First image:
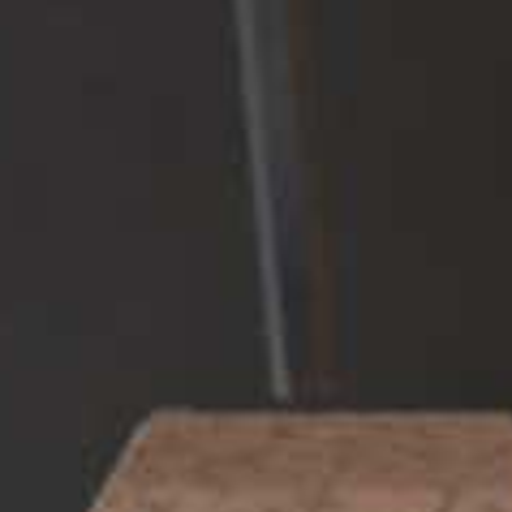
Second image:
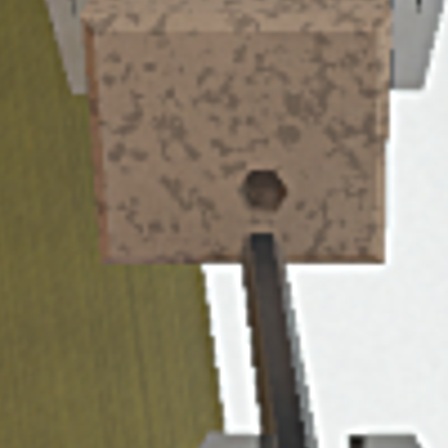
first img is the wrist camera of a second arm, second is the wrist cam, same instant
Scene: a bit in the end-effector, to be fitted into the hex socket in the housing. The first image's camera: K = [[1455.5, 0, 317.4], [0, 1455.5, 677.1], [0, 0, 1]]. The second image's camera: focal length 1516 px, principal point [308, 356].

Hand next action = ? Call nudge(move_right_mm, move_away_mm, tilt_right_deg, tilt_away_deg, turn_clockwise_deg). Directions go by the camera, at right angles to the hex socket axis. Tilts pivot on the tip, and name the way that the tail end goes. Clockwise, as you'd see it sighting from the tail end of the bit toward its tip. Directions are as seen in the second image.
nudge(-0.3, -6.7, -5, 0, 0)
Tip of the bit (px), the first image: [304, 392]
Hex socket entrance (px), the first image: [300, 432]
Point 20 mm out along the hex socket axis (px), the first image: [300, 193]
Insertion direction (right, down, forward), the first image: [0.00, 0.93, 0.37]
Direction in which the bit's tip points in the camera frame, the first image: [0.09, 0.93, 0.35]
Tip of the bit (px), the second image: [261, 249]
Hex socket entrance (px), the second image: [262, 192]
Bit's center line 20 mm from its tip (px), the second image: [272, 327]
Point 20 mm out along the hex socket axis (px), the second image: [257, 262]
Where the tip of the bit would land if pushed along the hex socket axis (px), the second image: [261, 241]
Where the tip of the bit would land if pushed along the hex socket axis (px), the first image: [304, 417]
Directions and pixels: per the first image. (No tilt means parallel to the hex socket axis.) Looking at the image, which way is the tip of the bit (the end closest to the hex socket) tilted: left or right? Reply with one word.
right
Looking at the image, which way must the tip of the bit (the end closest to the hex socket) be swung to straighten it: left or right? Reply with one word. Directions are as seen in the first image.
left
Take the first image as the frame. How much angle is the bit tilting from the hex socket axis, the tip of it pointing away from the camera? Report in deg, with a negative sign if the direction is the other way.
-1
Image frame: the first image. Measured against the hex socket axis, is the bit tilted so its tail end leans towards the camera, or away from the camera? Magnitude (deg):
1 deg away
